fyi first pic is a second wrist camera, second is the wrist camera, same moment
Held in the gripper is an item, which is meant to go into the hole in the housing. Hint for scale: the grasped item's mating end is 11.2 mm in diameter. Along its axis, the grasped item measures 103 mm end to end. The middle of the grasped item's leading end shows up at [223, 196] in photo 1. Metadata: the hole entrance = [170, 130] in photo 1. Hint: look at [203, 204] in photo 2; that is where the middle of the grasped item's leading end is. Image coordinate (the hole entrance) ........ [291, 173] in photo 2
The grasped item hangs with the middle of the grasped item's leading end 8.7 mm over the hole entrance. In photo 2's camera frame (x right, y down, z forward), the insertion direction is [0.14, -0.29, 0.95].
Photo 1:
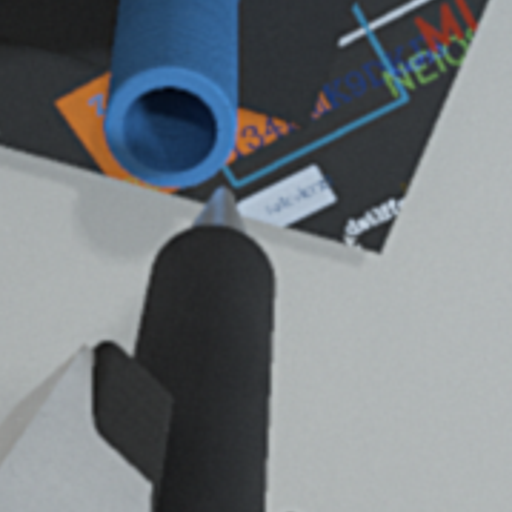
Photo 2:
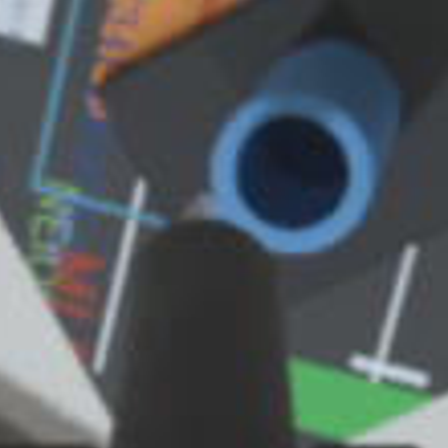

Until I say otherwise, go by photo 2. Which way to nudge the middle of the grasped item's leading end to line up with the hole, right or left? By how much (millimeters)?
right, 7.9 mm

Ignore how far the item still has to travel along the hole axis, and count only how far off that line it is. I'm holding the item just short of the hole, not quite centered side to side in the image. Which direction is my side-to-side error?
Leftward.

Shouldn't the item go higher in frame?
Yes

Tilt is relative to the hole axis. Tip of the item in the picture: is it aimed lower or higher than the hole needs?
higher

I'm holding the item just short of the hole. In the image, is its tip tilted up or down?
Up

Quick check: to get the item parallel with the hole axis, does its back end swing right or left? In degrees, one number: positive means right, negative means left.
-8

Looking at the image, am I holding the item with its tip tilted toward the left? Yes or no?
Yes
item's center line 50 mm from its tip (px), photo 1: [201, 370]
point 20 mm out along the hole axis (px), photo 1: [164, 210]
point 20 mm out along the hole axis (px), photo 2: [269, 210]
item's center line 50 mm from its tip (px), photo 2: [203, 380]
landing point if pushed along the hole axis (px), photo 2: [215, 189]
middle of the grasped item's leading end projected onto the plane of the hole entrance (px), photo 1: [224, 162]
